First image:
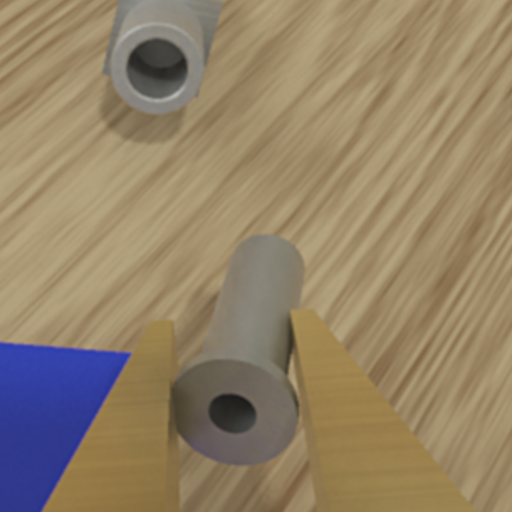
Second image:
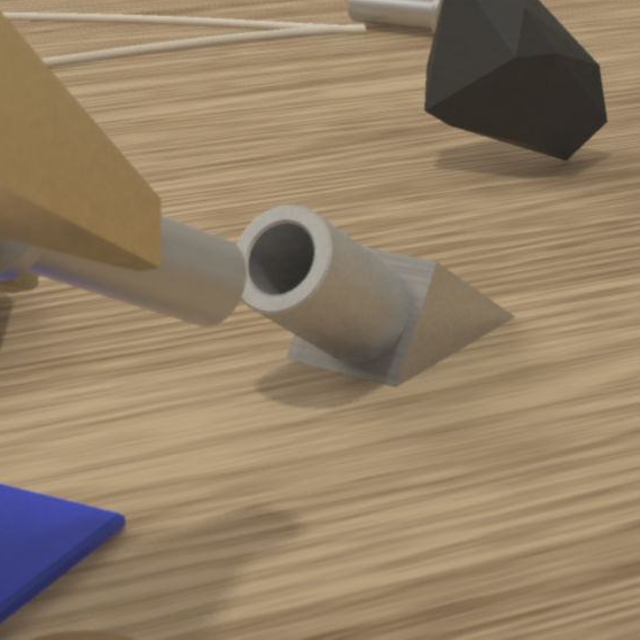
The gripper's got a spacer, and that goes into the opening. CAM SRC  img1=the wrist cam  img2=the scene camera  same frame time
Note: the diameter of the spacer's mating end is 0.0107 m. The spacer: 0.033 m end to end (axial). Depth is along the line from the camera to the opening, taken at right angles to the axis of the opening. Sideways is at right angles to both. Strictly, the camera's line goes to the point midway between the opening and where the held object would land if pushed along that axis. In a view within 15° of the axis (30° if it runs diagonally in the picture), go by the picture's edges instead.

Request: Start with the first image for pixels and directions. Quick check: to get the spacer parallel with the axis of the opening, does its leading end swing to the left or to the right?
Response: Left
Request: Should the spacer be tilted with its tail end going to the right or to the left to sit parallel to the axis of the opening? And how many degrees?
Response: 11.0 deg right
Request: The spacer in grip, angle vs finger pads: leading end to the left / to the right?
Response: Right
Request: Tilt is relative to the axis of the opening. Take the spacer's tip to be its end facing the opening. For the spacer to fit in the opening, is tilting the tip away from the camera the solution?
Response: Yes
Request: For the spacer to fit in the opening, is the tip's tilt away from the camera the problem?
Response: No
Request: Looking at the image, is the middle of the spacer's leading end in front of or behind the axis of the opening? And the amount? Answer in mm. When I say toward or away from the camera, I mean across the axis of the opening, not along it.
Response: 19 mm behind
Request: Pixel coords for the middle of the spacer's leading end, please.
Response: x=267, y=267
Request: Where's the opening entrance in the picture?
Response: x=157, y=69
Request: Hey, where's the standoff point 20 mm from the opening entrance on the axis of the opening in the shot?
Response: x=152, y=100
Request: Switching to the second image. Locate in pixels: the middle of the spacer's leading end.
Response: x=212, y=282
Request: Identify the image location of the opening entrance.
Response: x=279, y=257
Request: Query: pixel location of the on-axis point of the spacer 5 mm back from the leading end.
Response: x=183, y=272
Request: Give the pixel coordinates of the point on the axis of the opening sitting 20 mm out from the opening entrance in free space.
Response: x=207, y=211
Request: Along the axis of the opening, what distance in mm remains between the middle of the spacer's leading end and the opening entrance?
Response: 42 mm
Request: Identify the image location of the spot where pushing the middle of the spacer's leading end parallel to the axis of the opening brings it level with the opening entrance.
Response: x=372, y=377
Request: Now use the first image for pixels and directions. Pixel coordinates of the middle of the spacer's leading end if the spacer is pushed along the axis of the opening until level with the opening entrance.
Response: x=250, y=166
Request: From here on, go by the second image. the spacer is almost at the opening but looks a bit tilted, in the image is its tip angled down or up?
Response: its tip is angled up.
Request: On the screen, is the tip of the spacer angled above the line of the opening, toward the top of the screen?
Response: Yes
